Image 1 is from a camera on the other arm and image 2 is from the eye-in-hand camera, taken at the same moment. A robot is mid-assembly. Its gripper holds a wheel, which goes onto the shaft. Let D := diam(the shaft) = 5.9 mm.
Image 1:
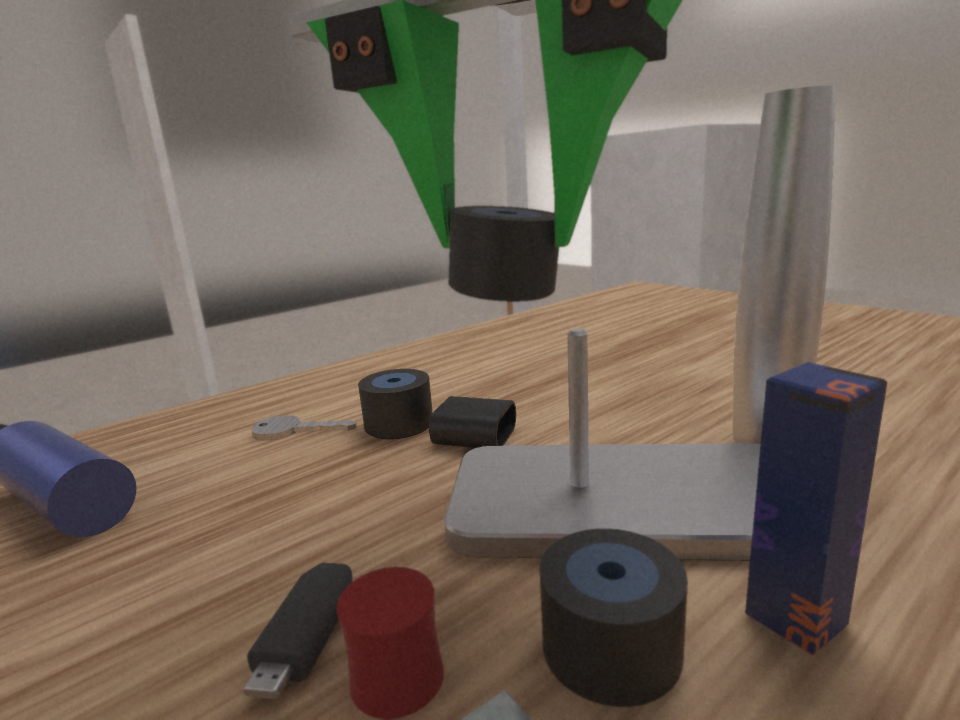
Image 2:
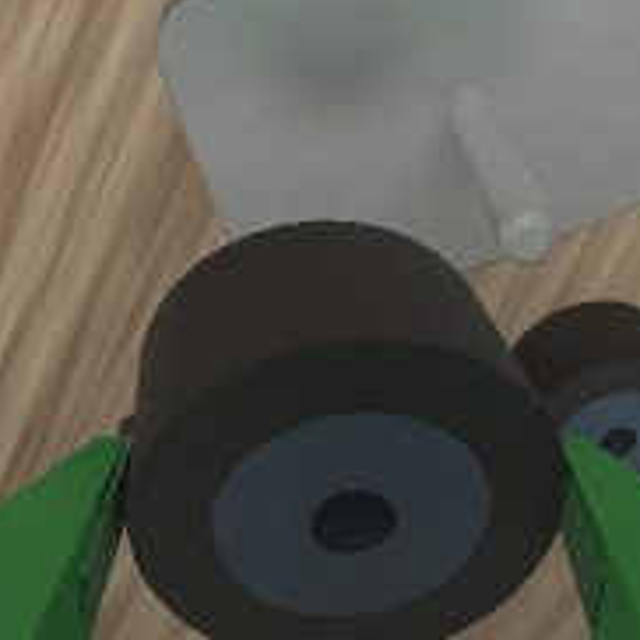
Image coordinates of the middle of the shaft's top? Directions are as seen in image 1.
(577, 329)

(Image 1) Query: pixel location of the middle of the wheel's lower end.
(501, 288)

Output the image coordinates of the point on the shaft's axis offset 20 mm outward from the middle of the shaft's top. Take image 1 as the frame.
(576, 261)

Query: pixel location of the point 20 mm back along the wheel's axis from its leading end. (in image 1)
(506, 217)

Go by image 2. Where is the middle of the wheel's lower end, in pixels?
(317, 374)

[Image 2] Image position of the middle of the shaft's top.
(530, 243)

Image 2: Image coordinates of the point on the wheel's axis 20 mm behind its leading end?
(350, 511)

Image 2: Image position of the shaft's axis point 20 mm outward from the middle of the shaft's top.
(572, 340)

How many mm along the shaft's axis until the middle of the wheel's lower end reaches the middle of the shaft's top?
13.2 mm

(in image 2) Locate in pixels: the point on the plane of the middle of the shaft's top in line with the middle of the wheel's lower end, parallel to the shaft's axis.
(320, 307)

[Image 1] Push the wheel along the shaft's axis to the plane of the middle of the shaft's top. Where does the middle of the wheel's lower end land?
(503, 331)

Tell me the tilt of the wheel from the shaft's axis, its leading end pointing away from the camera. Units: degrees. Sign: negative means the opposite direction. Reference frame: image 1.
2.8

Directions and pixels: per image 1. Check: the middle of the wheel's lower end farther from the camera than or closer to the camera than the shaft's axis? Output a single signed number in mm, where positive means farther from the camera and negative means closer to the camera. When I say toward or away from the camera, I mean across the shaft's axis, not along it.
1.2

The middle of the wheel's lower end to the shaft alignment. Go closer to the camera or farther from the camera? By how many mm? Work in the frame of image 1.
Closer, 1.2 mm

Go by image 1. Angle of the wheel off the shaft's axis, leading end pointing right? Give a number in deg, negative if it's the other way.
-7.2
